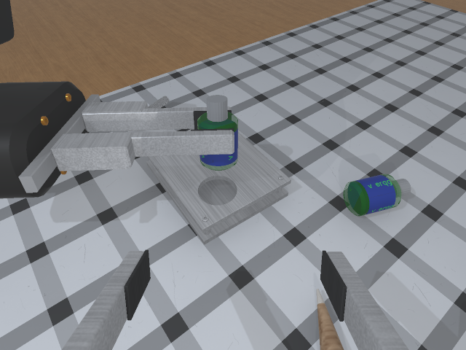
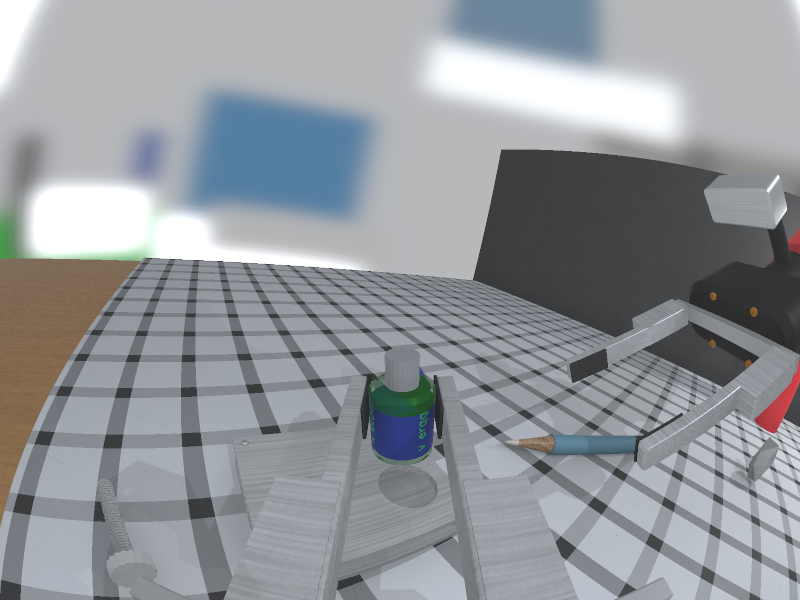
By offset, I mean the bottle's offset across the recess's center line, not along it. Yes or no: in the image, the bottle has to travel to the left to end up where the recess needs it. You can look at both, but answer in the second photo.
No
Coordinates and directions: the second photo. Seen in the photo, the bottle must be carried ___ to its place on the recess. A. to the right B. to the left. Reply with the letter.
A
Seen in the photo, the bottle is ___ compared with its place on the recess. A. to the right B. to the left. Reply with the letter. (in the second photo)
B
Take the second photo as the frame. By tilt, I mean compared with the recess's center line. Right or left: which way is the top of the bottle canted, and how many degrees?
Left, 11.4 degrees
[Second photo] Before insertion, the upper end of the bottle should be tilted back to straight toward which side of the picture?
Right
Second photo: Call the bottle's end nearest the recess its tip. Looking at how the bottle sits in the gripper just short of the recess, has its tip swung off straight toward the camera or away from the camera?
Its tip has swung 2.6° away from the camera.
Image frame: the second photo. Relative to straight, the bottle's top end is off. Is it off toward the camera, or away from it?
toward
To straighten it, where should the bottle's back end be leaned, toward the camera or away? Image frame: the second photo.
It should be leaned away from the camera.
